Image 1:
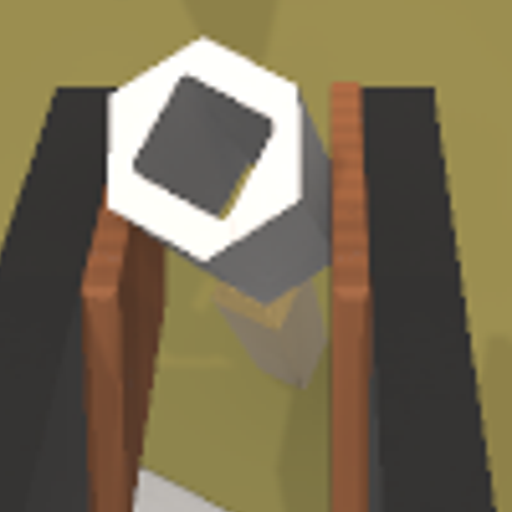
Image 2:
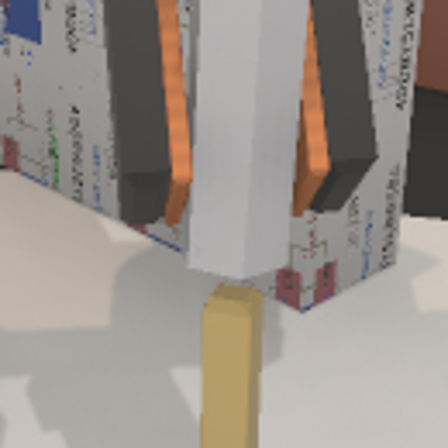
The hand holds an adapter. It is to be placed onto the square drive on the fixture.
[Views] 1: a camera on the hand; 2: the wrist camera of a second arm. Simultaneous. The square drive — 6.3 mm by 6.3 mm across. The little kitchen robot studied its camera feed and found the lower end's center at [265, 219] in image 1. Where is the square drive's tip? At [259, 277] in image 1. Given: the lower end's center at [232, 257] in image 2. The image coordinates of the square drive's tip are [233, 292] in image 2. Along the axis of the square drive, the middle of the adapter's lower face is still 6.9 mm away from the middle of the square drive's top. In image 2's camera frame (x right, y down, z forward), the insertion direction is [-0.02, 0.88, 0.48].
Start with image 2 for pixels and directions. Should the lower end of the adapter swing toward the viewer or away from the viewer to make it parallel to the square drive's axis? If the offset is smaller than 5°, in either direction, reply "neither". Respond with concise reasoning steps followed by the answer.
Lower end at [232, 257]
20 mm back along its center line: [243, 94]
If it were straight, that would be at [236, 97]
The difference has a component of 4.0 px away from the viewer
At about 3.21 px/mm, that's 4.0 / 3.21 = 1.2 mm
Its back end leans asin(1.2 / 20) = 3° that way, so its lower end points toward the viewer
Final answer: neither
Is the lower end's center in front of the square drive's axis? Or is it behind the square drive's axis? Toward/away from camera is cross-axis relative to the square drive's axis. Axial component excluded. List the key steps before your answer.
Lower end at [232, 257], square drive at [233, 292]
Gap along the axis ≈ 6.9 mm
Pushed straight on, it lands at [231, 307]
Its miss has a component of 14.9 px toward the viewer
Scale that way ≈ 4.09 px/mm
Offset = 14.9 / 4.09 = 3.6 mm
Final answer: in front
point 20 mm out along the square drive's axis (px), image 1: [241, 236]
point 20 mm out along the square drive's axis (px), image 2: [238, 142]
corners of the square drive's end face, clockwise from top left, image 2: [220, 279], [259, 286], [248, 306], [207, 299]
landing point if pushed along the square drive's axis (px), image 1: [270, 234]
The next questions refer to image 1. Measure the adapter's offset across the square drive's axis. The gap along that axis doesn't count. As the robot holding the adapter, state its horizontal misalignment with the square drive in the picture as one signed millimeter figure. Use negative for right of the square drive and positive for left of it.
-0.9 mm
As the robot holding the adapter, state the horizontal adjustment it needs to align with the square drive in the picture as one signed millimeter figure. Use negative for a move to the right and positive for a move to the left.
+0.9 mm
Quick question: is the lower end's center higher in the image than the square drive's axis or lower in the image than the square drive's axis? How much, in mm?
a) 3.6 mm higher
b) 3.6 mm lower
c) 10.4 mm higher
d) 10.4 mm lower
a
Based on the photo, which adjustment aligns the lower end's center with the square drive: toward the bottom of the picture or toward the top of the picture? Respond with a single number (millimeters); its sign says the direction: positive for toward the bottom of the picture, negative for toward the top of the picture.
+3.6
